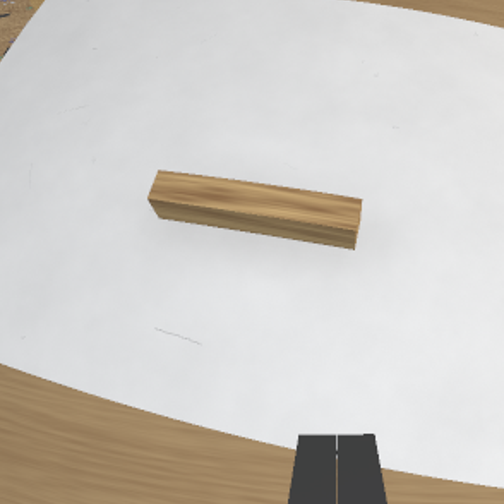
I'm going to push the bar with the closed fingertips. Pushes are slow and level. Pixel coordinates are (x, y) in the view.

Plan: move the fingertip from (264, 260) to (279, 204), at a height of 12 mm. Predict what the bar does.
It slides, and turns counterclockwise by about 20° (seen from above).
